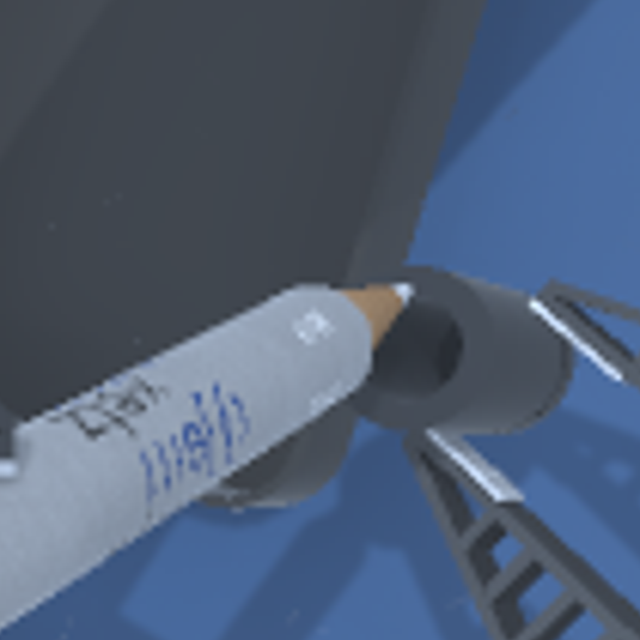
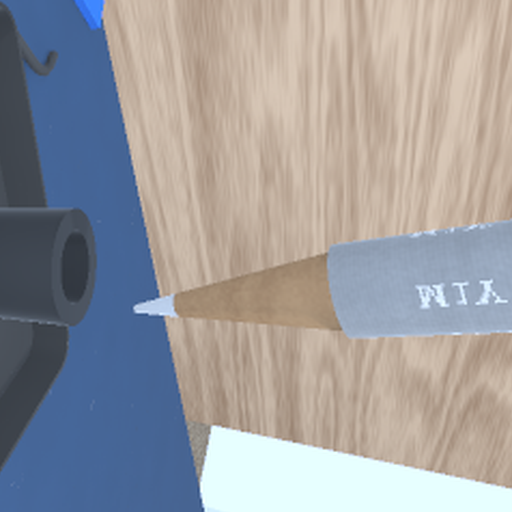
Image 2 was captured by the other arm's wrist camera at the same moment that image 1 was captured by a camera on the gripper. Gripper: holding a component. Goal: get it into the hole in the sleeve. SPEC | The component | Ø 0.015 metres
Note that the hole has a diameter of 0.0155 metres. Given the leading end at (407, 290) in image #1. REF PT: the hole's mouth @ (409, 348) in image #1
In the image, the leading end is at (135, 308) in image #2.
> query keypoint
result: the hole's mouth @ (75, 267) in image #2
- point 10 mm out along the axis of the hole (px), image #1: (386, 345)
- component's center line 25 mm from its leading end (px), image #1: (344, 327)
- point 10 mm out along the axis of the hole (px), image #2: (123, 269)
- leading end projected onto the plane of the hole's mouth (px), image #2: (79, 303)
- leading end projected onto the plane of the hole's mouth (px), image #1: (434, 296)
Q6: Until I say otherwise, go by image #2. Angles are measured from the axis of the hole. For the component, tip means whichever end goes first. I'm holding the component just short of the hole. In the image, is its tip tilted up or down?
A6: Down
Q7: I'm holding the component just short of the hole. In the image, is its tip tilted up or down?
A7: Down
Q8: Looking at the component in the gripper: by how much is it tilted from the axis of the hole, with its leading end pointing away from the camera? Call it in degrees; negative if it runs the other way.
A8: 12.1
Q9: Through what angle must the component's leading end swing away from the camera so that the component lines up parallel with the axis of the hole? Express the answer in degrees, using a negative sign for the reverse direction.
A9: -12.1
